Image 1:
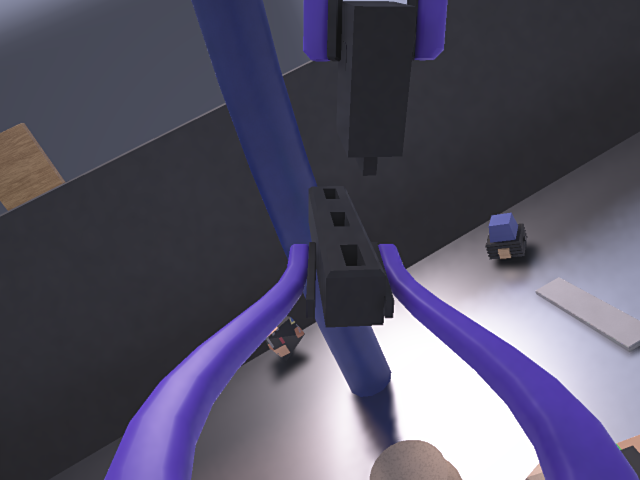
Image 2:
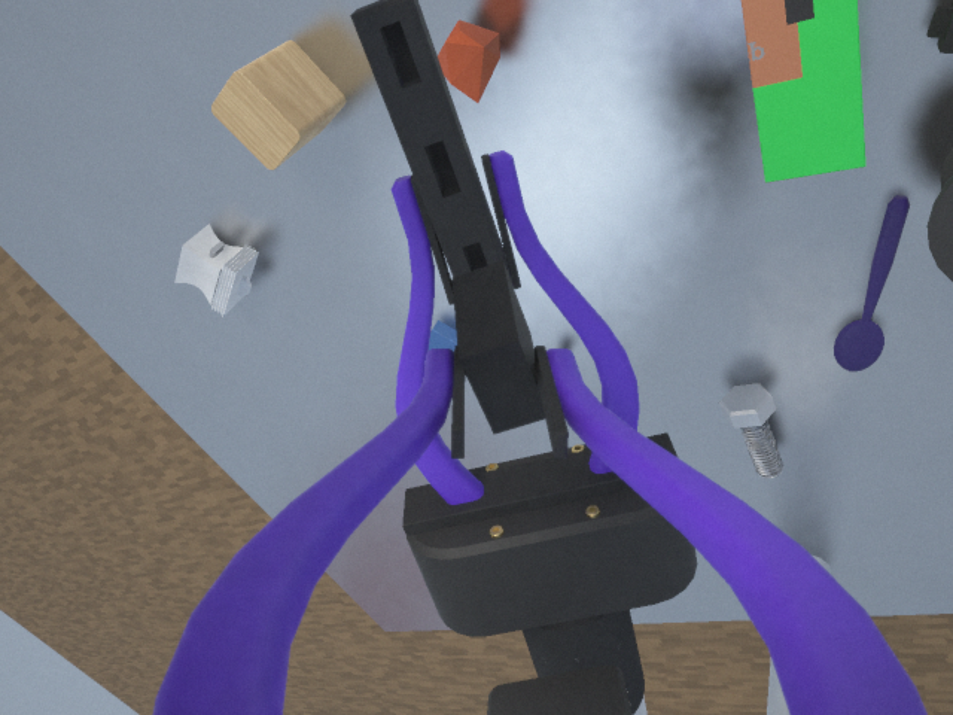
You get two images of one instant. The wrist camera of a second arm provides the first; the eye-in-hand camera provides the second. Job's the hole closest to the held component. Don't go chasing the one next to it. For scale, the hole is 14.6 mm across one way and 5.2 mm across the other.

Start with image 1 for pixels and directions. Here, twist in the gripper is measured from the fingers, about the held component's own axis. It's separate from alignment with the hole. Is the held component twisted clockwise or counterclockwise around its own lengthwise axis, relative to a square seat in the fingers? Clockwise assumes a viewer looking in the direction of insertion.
Counterclockwise

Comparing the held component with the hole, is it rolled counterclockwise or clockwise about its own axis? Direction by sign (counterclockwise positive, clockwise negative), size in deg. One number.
1

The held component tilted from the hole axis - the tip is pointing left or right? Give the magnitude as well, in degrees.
1 degree left

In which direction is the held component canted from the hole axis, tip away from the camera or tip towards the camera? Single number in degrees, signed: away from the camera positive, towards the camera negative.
7

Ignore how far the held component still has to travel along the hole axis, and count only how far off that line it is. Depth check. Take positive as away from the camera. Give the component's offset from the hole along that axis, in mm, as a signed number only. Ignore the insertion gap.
+3.5
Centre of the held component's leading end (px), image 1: (365, 167)
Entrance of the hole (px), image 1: (352, 254)
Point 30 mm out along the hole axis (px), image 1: (355, 146)
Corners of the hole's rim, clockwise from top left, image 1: (339, 244), (357, 244), (366, 265), (346, 266)
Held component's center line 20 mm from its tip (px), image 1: (370, 89)
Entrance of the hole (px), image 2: (479, 267)
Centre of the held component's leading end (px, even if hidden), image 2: (490, 291)
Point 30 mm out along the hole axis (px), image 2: (482, 316)
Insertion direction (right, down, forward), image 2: [-0.03, -0.52, 0.85]
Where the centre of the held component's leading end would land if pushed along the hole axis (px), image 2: (486, 254)
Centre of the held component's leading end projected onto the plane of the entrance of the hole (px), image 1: (362, 250)

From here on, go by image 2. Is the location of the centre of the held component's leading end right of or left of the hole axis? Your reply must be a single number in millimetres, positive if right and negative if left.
2.5
